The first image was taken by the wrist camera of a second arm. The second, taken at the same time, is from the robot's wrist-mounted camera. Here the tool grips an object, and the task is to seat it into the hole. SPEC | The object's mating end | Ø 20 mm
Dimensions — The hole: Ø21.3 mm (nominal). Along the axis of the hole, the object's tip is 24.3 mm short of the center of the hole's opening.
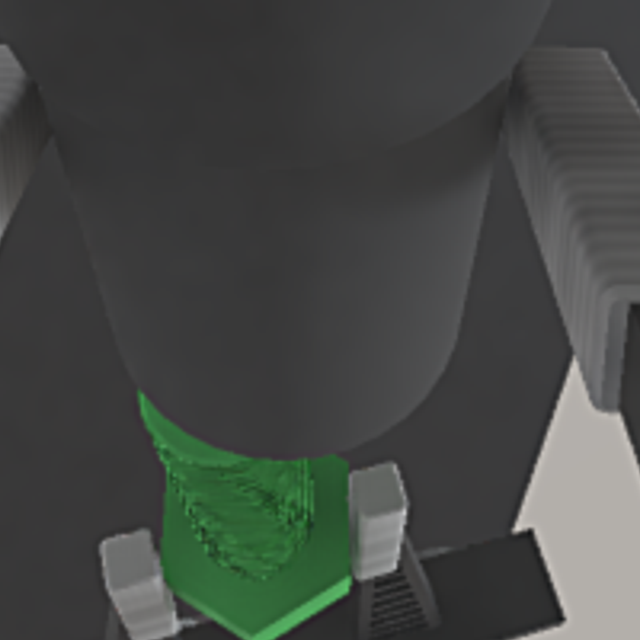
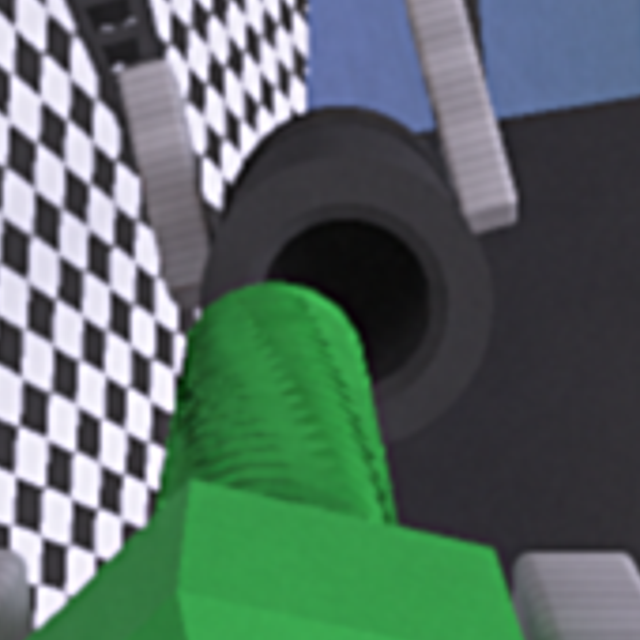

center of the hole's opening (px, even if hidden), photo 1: (287, 285)
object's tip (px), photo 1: (218, 380)
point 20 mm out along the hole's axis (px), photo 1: (290, 365)
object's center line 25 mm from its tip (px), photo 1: (234, 438)
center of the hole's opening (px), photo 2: (346, 307)
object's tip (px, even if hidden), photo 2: (272, 370)
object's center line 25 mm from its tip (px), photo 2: (273, 454)
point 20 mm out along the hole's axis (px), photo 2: (348, 343)
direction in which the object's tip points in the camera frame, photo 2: [-0.07, -0.43, 0.90]
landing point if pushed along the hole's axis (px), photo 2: (279, 324)
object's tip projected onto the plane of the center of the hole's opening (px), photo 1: (203, 286)
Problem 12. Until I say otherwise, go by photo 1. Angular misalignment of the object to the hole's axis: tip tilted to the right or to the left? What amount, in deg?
2° left
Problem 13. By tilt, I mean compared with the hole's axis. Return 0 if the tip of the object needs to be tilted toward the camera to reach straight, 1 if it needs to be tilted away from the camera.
1
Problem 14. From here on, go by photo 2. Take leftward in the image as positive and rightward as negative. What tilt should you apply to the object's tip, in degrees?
-2°
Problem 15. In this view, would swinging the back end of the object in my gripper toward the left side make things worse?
No
